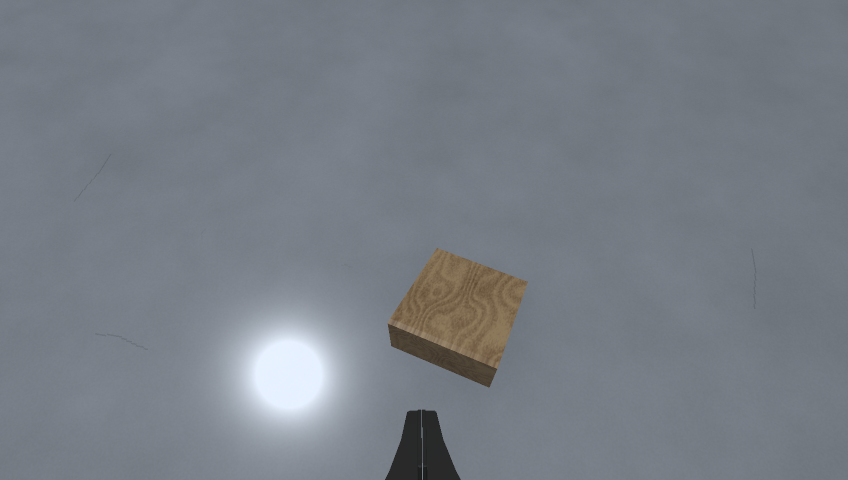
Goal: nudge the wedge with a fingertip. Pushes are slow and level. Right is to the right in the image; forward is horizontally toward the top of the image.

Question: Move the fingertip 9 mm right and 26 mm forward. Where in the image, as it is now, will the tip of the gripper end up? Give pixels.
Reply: (447, 339)

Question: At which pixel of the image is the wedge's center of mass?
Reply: (456, 319)

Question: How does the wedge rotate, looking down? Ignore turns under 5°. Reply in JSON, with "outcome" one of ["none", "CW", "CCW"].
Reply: {"outcome": "none"}

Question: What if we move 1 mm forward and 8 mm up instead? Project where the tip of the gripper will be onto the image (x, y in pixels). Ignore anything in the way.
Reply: (421, 406)

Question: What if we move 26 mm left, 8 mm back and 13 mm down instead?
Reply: (344, 448)
